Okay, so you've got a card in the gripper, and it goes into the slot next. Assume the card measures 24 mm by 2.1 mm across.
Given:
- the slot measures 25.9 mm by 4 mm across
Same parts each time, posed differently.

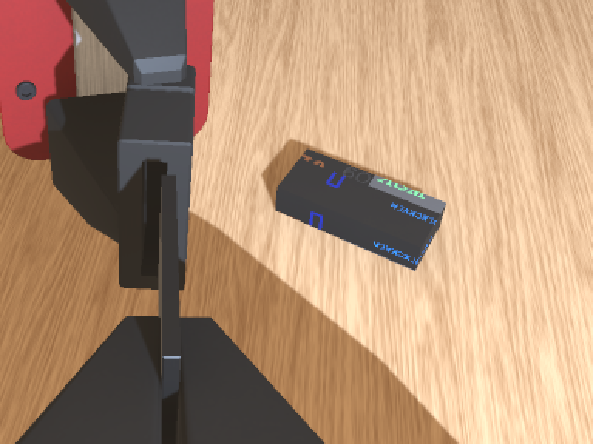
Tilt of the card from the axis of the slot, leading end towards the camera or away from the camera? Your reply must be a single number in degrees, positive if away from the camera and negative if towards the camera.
0.3
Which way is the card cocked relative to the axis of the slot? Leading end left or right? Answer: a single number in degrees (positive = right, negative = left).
-3.2
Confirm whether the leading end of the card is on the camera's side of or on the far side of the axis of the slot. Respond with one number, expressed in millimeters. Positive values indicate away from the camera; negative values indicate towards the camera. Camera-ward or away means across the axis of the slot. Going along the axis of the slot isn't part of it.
-5
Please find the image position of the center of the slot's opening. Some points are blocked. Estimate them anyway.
[153, 222]

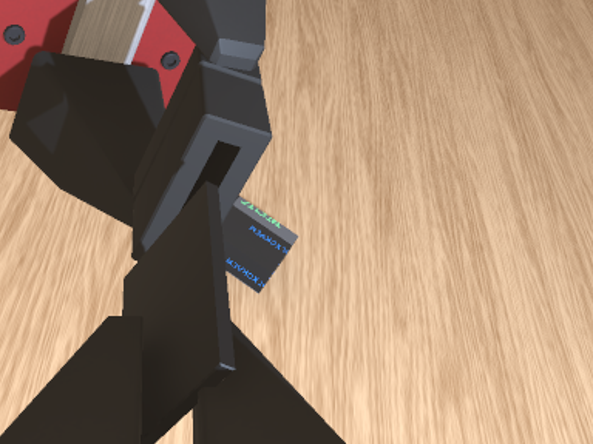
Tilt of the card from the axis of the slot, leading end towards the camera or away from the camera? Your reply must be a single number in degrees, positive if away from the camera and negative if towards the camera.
-0.2
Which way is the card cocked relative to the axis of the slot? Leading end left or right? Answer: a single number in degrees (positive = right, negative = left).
-0.1
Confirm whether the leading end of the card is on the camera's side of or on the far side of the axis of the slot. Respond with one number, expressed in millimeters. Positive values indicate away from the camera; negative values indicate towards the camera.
-2
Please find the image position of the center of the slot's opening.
[197, 202]

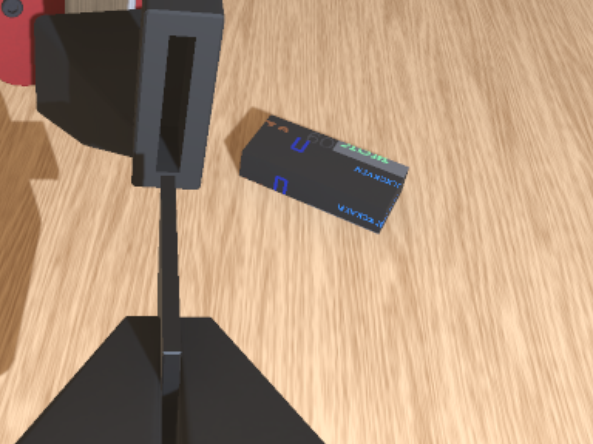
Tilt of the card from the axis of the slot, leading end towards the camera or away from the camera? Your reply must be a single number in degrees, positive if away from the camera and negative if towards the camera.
1.5
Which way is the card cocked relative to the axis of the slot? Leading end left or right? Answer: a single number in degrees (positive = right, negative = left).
-0.3
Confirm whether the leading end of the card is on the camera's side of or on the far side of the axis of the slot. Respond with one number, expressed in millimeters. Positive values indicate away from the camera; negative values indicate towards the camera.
15
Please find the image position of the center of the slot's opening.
[174, 108]

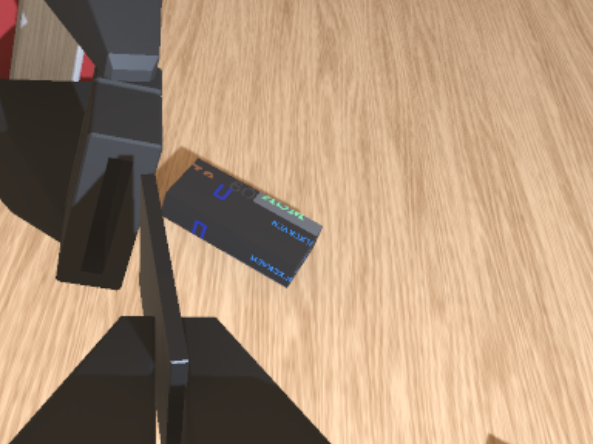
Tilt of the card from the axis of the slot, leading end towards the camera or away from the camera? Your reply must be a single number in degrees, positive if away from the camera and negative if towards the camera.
-1.6
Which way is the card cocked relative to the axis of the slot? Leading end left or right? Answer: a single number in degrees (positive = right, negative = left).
-7.1
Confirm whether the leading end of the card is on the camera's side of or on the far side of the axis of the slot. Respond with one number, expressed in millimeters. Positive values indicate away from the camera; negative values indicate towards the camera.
-5
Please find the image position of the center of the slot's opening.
[105, 219]
